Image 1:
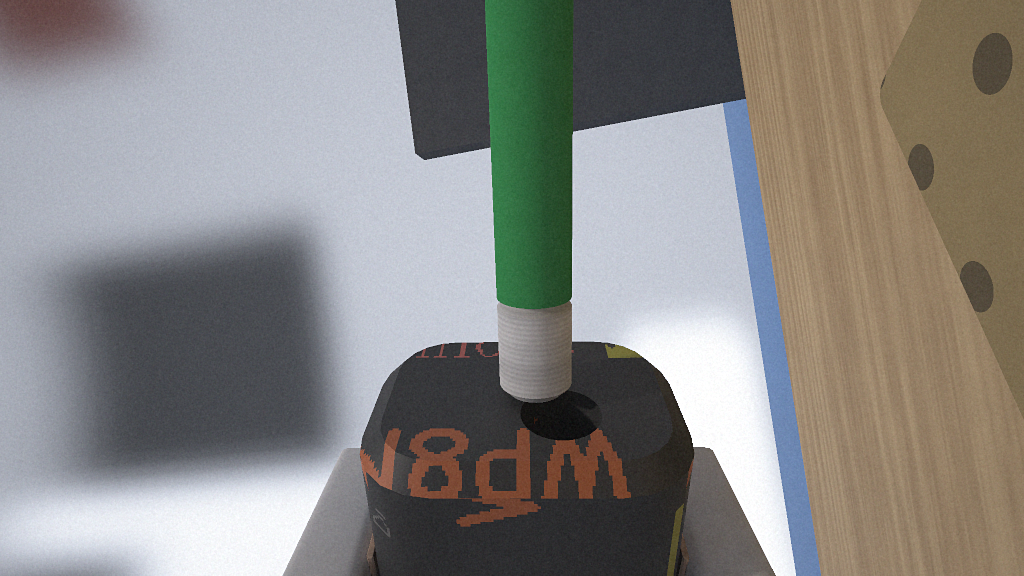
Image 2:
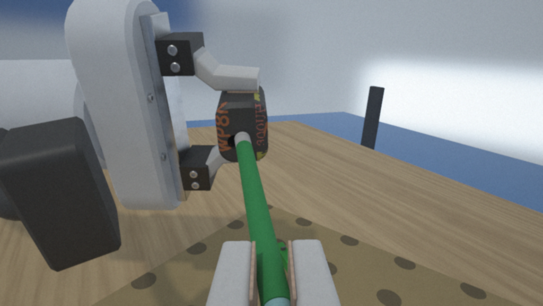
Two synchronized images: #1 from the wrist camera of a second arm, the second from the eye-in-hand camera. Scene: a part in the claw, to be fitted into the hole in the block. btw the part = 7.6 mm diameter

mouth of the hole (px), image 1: (560, 413)

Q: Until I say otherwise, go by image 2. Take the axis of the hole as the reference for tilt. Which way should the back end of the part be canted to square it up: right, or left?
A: It should be canted left.

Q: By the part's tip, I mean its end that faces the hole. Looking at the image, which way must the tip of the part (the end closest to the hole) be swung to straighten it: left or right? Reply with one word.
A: right
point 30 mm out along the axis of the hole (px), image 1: (568, 105)
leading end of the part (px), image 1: (535, 389)
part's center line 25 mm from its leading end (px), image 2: (247, 162)
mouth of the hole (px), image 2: (235, 142)
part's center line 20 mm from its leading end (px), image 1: (532, 203)

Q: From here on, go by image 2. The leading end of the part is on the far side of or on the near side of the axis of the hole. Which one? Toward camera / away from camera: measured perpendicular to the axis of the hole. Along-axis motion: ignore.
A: near side

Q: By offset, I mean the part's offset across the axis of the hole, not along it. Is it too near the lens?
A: Yes
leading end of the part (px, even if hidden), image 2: (242, 137)
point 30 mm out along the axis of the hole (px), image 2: (232, 175)
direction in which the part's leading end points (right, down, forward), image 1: [0.03, 0.95, 0.31]
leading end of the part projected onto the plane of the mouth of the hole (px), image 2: (242, 137)
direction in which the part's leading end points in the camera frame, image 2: [-0.17, -0.47, 0.87]
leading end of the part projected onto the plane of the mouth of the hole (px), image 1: (535, 393)

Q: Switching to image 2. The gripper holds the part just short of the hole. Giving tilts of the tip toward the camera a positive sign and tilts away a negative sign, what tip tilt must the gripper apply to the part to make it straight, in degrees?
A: +2°

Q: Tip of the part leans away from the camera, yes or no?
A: Yes

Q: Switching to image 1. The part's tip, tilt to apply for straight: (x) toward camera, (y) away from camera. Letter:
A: y

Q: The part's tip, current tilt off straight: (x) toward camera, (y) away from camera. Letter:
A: x
